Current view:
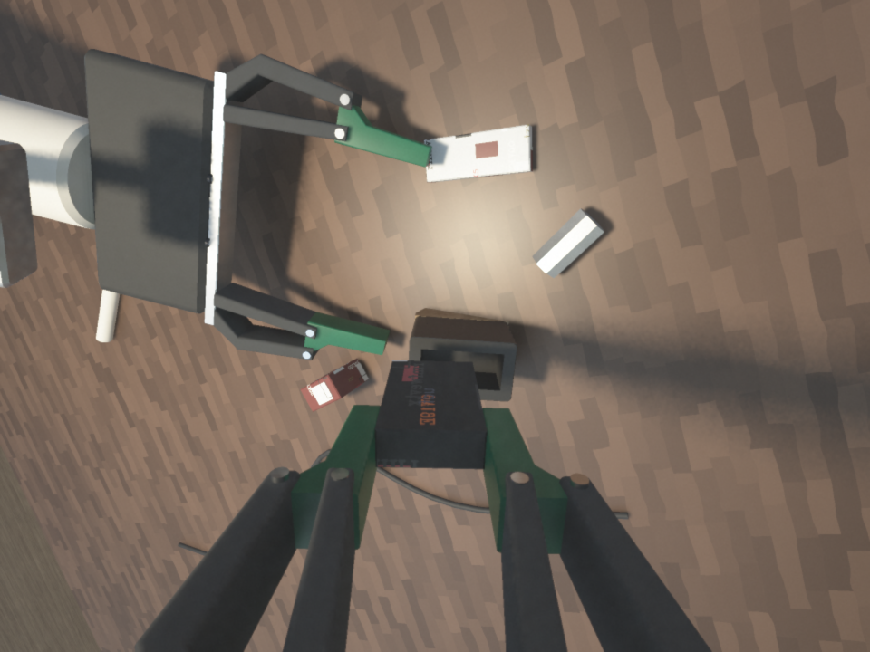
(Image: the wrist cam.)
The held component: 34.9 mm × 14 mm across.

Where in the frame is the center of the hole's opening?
(461, 370)
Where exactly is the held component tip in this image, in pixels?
(432, 375)
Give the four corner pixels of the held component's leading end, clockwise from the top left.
(393, 360), (471, 362), (469, 389), (394, 387)
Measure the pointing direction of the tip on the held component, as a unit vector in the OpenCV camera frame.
[0.00, -0.30, 0.95]
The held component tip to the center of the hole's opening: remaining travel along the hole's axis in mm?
21.6 mm
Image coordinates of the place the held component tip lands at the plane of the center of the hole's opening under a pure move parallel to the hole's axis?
(433, 357)
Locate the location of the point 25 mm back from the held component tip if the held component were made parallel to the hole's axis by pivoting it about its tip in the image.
(429, 401)
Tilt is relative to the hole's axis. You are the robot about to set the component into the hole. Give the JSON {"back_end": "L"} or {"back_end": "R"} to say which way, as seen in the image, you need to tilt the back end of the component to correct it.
{"back_end": "L"}
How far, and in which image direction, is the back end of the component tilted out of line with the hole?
2° to the right
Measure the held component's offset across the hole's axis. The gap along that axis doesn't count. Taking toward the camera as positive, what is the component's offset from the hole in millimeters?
6.4 mm
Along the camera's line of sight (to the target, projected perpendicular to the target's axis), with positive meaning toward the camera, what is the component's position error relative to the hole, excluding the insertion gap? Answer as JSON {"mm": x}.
{"mm": 6.4}
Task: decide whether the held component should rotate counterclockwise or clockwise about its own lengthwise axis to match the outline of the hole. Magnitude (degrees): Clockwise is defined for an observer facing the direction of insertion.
2° clockwise
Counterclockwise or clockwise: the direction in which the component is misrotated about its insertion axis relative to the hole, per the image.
counterclockwise
